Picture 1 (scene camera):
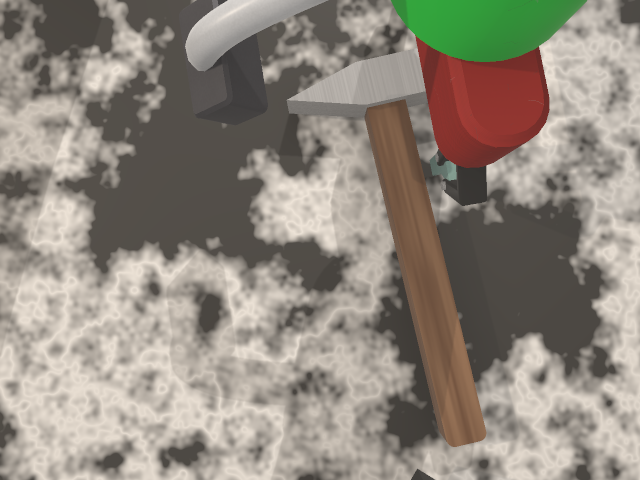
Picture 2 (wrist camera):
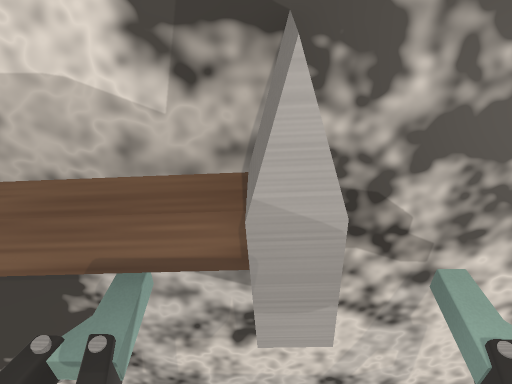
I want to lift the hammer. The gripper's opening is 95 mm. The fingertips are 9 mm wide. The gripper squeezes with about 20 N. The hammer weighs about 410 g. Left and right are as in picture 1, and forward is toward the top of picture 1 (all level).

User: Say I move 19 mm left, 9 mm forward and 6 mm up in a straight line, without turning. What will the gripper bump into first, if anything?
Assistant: The hammer
